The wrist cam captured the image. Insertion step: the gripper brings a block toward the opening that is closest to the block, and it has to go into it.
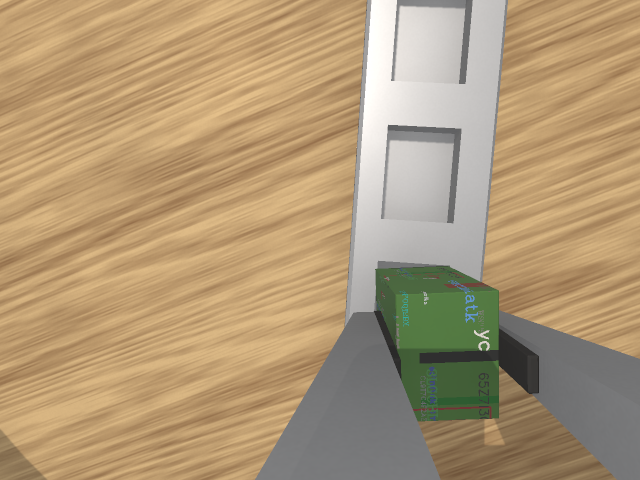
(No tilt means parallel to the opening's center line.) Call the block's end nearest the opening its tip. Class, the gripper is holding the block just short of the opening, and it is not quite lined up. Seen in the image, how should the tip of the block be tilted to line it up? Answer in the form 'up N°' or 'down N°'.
down 2°
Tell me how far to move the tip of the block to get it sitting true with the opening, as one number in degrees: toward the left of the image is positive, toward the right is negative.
-2°
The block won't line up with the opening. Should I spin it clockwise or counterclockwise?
Spin it 6° clockwise.
